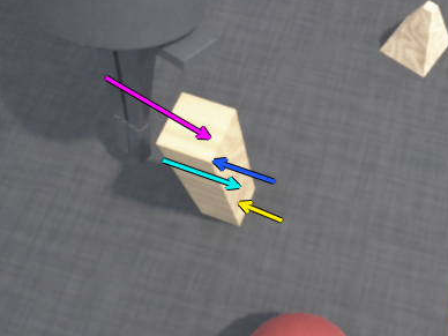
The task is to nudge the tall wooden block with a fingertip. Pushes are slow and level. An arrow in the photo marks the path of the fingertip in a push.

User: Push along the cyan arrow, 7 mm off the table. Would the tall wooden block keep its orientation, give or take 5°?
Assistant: No
